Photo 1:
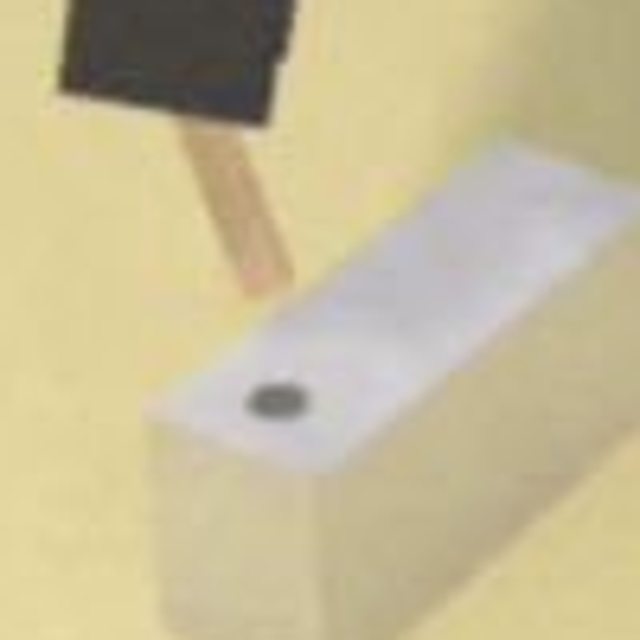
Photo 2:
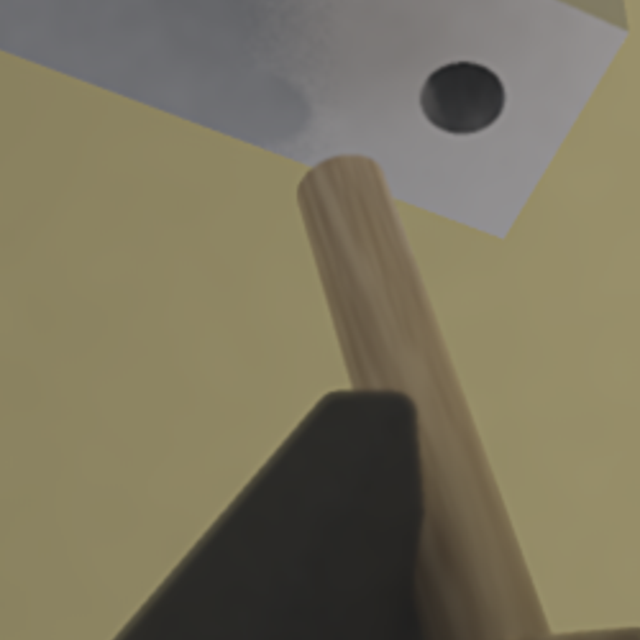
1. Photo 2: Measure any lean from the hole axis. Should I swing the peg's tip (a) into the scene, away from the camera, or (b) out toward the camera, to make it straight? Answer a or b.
a
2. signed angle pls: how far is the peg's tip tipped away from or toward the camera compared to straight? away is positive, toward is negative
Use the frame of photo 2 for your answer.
-8°
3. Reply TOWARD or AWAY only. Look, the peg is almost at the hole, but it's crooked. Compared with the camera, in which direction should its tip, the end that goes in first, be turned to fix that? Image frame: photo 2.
AWAY
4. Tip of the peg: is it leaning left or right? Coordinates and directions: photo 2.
Left.
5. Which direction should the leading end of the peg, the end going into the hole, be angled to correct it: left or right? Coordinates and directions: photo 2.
right
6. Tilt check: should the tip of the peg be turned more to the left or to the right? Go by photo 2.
right
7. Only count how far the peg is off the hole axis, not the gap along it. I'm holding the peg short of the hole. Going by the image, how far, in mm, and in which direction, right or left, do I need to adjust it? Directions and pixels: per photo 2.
8 mm, right
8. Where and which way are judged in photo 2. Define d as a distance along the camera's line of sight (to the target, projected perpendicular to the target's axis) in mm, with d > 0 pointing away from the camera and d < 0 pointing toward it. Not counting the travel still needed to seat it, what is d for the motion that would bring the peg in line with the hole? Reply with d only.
-3
